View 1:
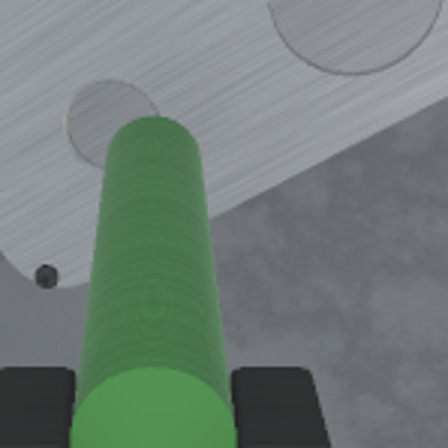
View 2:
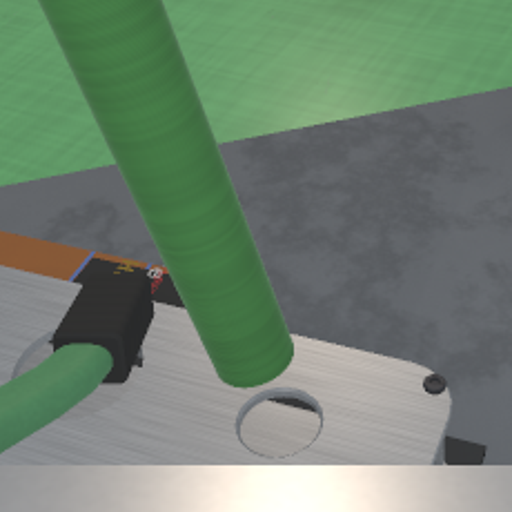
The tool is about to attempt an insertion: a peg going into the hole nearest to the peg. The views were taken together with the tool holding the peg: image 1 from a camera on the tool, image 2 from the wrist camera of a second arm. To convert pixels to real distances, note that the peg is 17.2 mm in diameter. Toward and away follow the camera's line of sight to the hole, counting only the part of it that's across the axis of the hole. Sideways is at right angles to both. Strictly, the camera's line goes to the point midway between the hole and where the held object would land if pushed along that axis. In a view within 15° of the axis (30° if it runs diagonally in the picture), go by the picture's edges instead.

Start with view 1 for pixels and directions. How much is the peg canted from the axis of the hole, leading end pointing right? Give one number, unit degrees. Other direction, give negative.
-4.6
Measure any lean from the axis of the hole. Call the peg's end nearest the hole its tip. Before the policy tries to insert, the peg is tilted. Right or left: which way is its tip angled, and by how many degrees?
Left, 4.6 degrees
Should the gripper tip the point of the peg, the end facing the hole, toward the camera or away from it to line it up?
Toward the camera
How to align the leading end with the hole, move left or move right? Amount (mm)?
Left, 9.2 mm
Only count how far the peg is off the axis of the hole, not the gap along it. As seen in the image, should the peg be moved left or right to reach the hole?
Left
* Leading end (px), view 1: (153, 163)
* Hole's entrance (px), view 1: (112, 129)
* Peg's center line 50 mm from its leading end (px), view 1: (153, 263)
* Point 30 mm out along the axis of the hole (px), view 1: (84, 194)
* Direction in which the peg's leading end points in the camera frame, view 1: [0.00, -0.47, 0.88]
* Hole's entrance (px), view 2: (279, 421)
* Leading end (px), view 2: (254, 356)
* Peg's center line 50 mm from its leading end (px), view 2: (171, 163)
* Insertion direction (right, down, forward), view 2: [0.05, 0.70, 0.71]
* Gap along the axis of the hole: 11.6 mm
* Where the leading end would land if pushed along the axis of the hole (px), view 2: (261, 392)
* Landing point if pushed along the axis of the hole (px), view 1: (161, 139)
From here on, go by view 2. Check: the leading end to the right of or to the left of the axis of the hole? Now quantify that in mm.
Left, 2.6 mm
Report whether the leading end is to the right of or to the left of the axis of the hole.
Left
